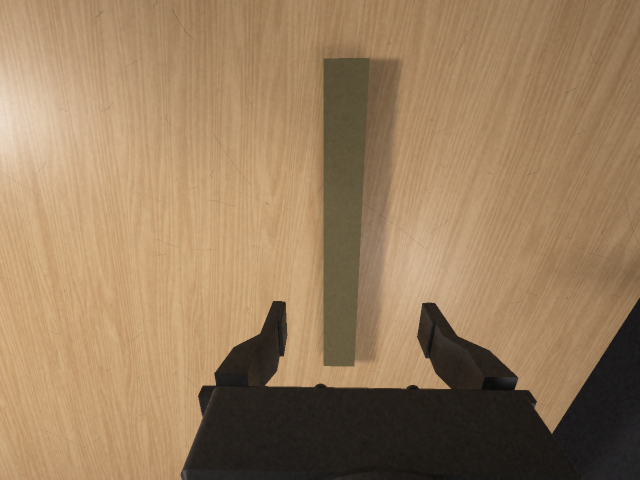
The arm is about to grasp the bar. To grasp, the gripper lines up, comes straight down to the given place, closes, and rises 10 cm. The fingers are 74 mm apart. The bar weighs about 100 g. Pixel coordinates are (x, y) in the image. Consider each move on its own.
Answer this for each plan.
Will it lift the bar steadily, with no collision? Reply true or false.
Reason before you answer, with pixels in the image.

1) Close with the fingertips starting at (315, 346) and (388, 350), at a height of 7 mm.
Way in: clear.
The fingers overlap it by 6 mm from their tips.
Width at the pads: 33 mm
Once gripped, the pads press on it about 5° from head-on.
Weight: about 100 g
Center of mass: (341, 240), 119 mm horizontally from the middle of where it's gripped
The pads can hold that.
Answer: true

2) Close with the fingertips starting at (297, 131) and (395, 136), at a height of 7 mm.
Way in: clear.
The fingers overlap it by 5 mm from their tips.
Width at the pads: 31 mm
Once gripped, the pads press on it head-on.
Weight: about 100 g
Center of mass: (341, 240), 88 mm horizontally from the middle of where it's gripped
The pads can hold that.
Answer: true

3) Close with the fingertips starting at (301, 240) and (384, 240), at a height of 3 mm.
Way in: clear.
The fingers overlap it by 10 mm from their tips.
Width at the pads: 30 mm
Once gripped, the pads press on it head-on.
Weight: about 100 g
Center of mass: (341, 240), 2 mm horizontally from the middle of where it's gripped
The pads can hold that.
Answer: true

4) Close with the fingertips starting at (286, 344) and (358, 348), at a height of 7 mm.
Way in: clear.
The fingers overlap it by 6 mm from their tips.
Width at the pads: 31 mm
Once gripped, the pads press on it head-on.
Weight: about 100 g
Center of mass: (341, 240), 119 mm horizontally from the middle of where it's gripped
The pads can hold that.
Answer: true

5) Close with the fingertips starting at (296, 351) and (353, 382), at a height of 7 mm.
Way in: clear.
The fingers overlap it by 6 mm from their tips.
They meet a corner or a slope.
That's too steep for friction to hold.
Answer: false

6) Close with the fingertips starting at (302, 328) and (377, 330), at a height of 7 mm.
Way in: clear.
The fingers overlap it by 6 mm from their tips.
Width at the pads: 31 mm
Once gripped, the pads press on it head-on.
Weight: about 100 g
Center of mass: (341, 240), 96 mm horizontally from the middle of where it's gripped
The pads can hold that.
Answer: true
